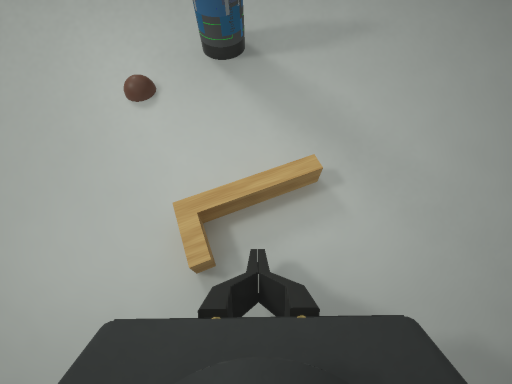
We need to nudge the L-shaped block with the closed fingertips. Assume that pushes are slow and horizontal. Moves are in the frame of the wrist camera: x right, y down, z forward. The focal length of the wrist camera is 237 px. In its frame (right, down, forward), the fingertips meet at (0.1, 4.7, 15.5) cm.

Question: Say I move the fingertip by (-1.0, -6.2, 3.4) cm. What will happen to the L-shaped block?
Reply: It slides, and turns counterclockwise by about 15° (seen from above).

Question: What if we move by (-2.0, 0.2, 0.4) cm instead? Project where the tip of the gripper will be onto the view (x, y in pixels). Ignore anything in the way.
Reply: (227, 264)

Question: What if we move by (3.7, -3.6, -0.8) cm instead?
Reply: (317, 209)

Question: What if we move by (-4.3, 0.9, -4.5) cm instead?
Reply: (166, 310)
